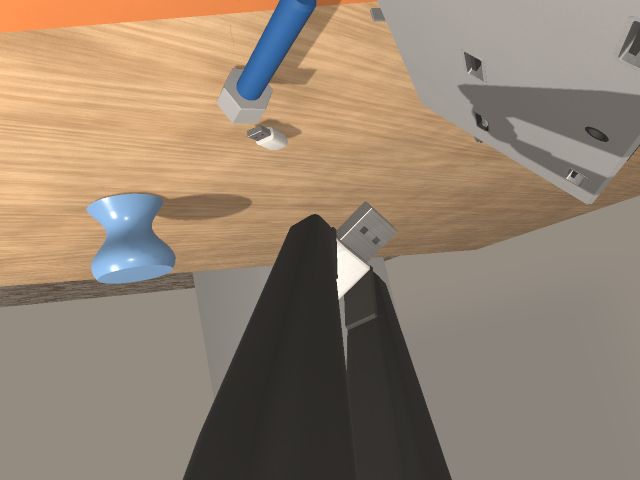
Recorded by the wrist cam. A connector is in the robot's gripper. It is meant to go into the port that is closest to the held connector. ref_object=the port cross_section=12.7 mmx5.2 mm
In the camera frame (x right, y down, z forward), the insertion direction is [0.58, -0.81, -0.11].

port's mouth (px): (474, 66)
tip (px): (382, 216)
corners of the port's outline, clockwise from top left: (463, 51), (481, 60), (483, 81), (467, 72)
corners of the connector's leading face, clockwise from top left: (365, 200), (391, 224), (398, 232), (371, 207)
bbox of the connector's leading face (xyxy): [365, 200, 398, 232]
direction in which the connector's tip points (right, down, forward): [0.69, -0.70, -0.17]
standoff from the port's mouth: 45.4 mm
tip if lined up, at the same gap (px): (371, 208)
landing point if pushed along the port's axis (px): (486, 73)
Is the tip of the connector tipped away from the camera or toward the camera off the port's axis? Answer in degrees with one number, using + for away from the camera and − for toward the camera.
-3
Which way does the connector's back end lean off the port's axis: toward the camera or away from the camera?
away
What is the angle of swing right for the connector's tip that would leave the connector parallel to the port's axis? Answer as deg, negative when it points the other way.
-9
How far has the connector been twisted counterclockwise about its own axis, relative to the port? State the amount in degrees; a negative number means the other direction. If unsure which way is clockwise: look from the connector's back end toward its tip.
37
